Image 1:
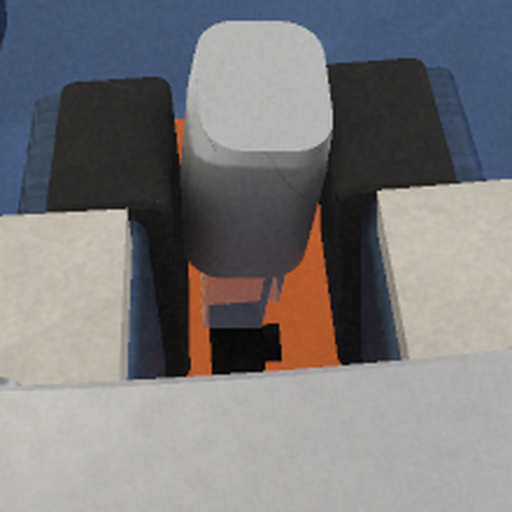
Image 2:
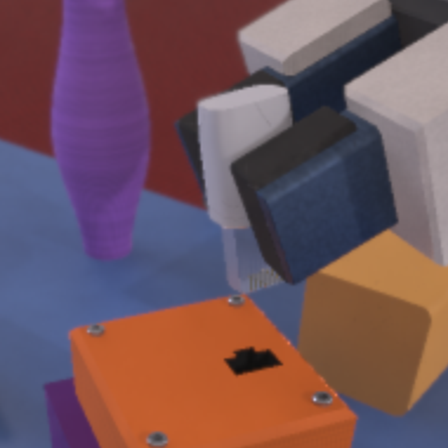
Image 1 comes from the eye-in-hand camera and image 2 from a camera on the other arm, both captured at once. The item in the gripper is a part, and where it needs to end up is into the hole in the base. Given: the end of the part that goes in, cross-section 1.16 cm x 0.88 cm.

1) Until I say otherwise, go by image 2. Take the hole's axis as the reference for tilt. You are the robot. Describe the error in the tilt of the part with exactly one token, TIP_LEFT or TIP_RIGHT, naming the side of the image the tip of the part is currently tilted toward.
TIP_RIGHT
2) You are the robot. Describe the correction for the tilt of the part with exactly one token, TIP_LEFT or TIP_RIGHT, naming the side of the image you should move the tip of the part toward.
TIP_LEFT
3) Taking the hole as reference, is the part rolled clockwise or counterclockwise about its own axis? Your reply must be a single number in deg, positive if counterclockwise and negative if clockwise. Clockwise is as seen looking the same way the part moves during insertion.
0
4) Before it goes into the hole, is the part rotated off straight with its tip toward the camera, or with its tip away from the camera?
It's rotated with its tip toward the camera.
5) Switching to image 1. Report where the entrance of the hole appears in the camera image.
(237, 345)
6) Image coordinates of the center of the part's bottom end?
(228, 284)
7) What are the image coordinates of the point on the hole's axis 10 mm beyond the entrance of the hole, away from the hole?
(233, 318)
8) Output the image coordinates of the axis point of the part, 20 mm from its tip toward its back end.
(245, 187)
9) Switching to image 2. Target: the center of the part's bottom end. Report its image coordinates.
(260, 282)
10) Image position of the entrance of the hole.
(253, 362)
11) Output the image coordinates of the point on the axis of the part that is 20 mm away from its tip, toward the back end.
(250, 188)
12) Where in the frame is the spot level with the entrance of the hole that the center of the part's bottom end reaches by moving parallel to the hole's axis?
(252, 362)
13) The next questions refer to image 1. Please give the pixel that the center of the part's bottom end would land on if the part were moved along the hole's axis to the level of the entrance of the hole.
(236, 344)
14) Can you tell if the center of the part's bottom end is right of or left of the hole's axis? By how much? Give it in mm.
0.0 mm
